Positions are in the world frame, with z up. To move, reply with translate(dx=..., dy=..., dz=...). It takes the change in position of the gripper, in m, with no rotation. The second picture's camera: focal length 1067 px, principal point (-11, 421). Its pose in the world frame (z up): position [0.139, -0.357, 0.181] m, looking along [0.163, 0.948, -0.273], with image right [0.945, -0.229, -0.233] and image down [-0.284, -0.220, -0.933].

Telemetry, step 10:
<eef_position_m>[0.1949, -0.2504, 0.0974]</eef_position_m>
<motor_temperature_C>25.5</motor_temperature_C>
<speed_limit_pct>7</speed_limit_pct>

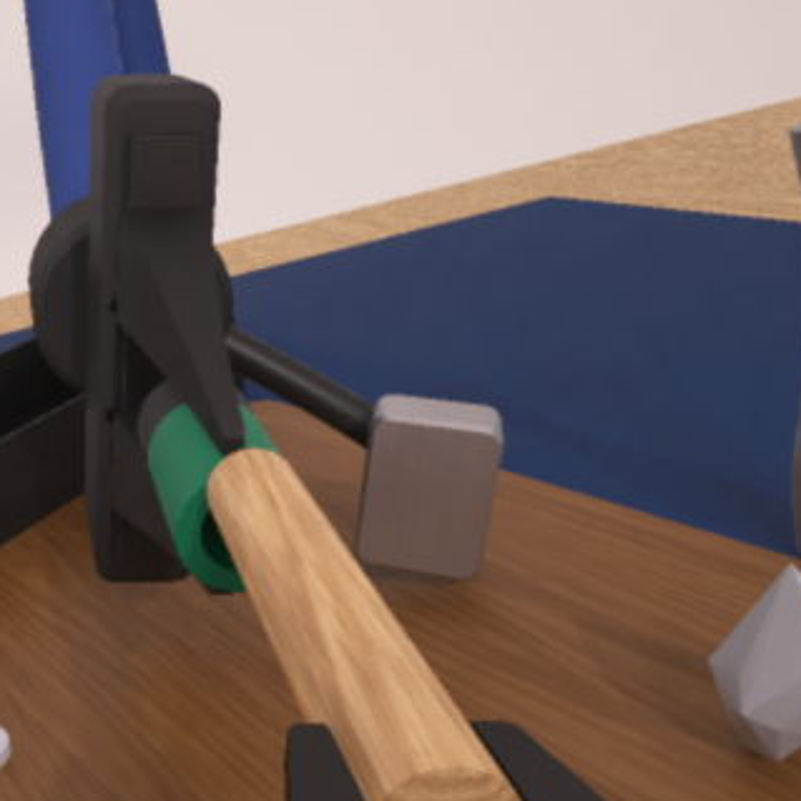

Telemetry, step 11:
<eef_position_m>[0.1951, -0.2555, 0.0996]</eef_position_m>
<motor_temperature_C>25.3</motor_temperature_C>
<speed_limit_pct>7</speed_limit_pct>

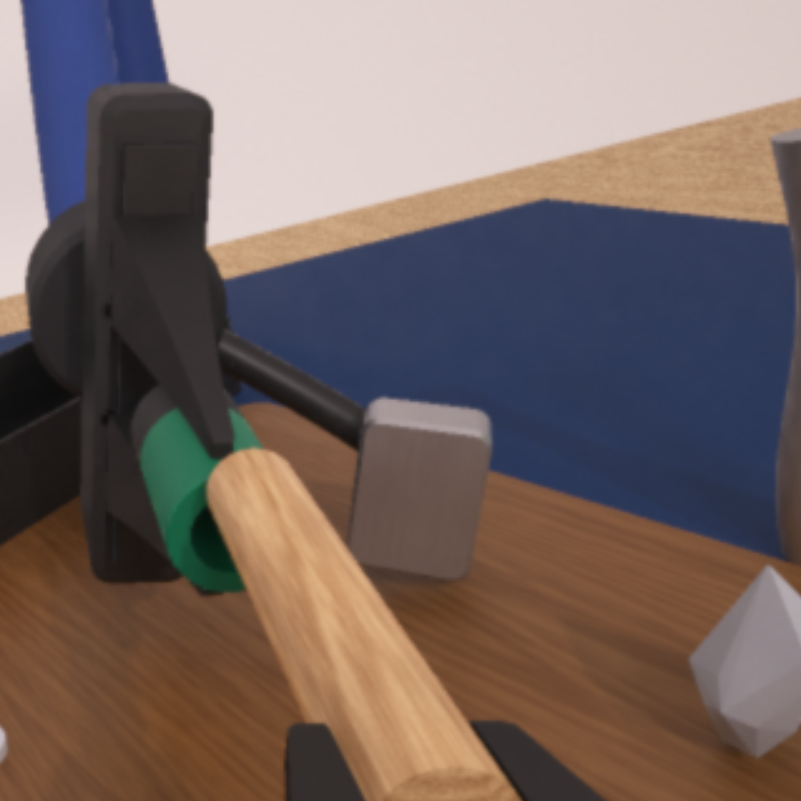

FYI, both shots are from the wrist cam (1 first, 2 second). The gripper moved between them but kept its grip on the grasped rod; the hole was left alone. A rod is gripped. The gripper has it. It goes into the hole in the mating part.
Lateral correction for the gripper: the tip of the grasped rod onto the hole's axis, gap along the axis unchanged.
translate(dx=-0.0034, dy=0.0019, dz=-0.0123)
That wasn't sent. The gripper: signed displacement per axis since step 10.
[0.0002, -0.0051, 0.0022]
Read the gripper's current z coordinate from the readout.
0.0996 m
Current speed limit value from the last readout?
7%
